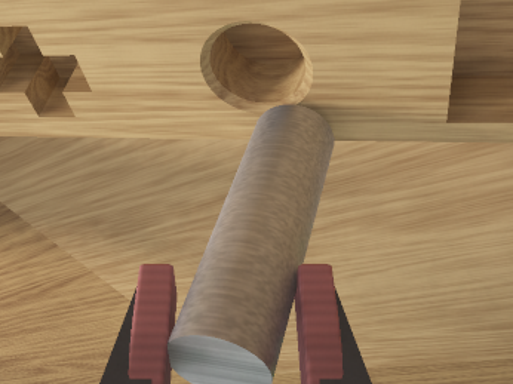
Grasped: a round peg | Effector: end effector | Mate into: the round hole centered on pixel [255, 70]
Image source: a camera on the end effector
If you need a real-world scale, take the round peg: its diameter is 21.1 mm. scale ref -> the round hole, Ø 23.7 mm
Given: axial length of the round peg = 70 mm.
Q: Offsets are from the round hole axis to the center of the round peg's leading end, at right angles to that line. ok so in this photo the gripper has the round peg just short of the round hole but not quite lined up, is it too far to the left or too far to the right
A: too far to the right
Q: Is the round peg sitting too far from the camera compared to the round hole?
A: Yes
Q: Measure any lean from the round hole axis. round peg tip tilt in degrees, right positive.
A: 5
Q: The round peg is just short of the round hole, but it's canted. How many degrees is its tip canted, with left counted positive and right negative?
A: -5°
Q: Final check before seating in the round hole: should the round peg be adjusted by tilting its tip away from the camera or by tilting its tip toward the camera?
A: It should be adjusted by tilting its tip 6° toward the camera.
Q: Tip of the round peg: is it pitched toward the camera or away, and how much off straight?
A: Away, 6°
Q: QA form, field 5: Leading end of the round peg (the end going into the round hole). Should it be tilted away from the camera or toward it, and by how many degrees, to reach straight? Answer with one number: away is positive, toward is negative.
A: -6°
